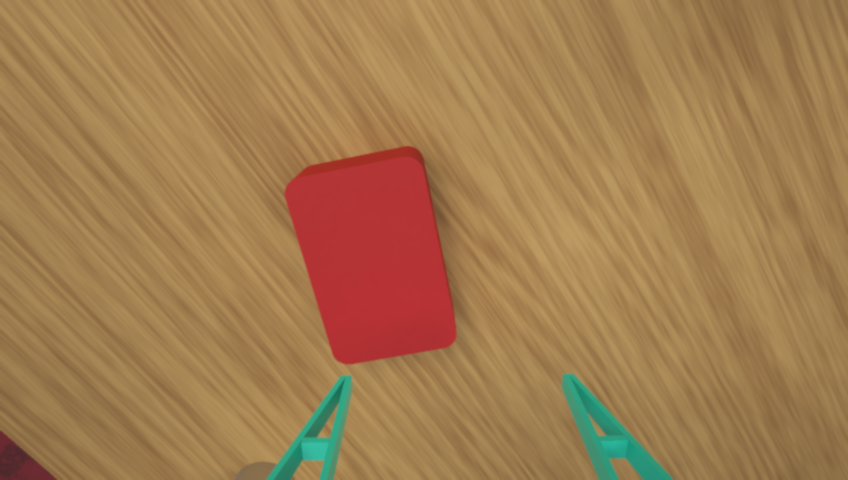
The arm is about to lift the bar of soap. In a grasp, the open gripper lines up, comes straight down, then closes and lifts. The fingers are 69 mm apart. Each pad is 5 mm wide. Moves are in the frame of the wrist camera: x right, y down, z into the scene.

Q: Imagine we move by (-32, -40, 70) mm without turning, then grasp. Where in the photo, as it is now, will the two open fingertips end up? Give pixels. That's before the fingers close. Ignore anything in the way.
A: (305, 254) and (452, 253)

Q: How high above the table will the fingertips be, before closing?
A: 8 mm

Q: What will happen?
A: It's held firmly, and lifts cleanly.

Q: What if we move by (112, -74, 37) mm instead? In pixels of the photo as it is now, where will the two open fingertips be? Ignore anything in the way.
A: (643, 172) and (815, 171)

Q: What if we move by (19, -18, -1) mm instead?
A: (409, 328) and (620, 326)

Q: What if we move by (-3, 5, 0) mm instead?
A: (342, 398) and (552, 397)

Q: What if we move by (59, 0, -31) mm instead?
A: (556, 414) and (815, 413)
